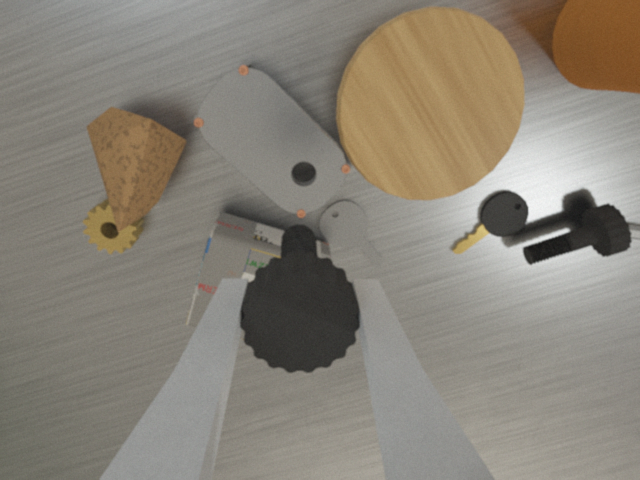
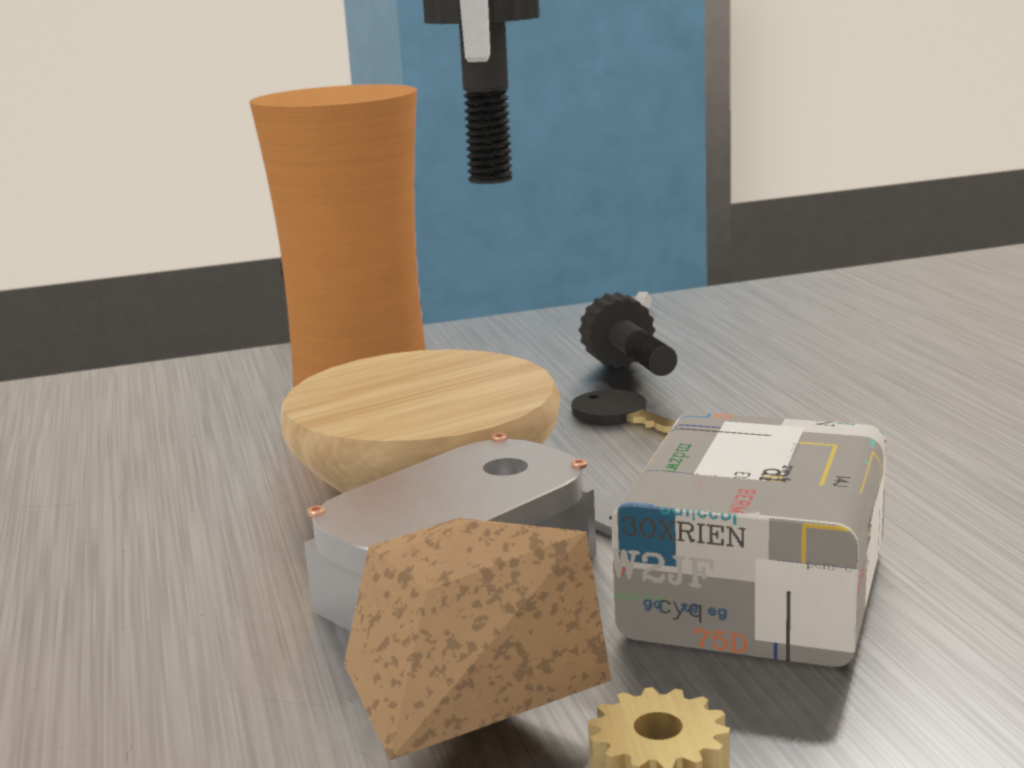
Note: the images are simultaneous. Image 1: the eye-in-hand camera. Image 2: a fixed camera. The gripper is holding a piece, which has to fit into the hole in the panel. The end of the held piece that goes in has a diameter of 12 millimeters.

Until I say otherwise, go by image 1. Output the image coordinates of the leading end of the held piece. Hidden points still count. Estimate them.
[298, 239]
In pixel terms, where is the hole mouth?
[303, 174]
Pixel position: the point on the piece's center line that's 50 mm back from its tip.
[300, 322]
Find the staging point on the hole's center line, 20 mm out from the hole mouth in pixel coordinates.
[303, 185]
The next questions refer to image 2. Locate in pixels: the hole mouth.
[505, 466]
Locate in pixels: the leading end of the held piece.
[490, 180]
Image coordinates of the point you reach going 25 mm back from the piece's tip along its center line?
[485, 81]
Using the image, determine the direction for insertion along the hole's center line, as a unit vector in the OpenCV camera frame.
[0.06, 0.94, 0.33]
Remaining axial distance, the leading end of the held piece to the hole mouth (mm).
80.9 mm
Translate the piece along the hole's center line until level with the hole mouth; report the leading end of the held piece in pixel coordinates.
[508, 469]
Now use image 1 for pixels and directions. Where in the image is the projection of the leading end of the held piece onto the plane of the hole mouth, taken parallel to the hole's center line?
[300, 175]
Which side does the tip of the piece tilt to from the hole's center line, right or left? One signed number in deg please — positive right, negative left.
-1
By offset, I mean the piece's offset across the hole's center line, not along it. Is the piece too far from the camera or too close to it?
Too far from the camera, by 0.9 mm.
